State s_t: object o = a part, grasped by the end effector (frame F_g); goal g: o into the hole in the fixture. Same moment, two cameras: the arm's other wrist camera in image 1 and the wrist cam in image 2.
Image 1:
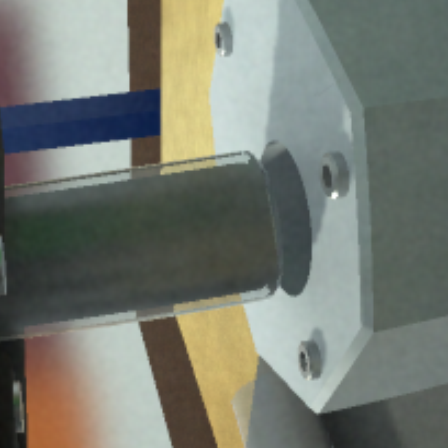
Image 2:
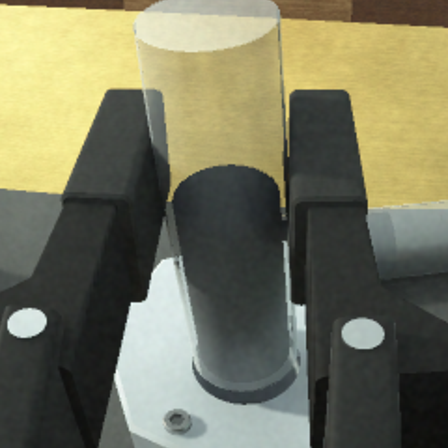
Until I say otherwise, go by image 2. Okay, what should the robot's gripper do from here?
Swing the part's back end 3 deg right and 3 deg to the near side, pivoting on its tip. Then push it straight in.
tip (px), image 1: [262, 223]
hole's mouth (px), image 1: [282, 218]
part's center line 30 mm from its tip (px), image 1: [56, 256]
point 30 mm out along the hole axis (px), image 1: [79, 248]
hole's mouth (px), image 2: [246, 360]
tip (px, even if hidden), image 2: [245, 352]
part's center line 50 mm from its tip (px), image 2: [221, 162]
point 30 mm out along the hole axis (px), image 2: [240, 265]
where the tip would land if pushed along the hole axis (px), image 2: [246, 361]
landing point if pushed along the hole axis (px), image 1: [283, 220]

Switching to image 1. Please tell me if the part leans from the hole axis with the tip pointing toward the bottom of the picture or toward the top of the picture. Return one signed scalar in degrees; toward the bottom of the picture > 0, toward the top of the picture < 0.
-1

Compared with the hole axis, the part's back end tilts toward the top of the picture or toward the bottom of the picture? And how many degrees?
down, 1 deg

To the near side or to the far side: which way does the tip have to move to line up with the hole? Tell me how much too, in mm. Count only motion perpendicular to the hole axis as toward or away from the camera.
far side, 0.4 mm
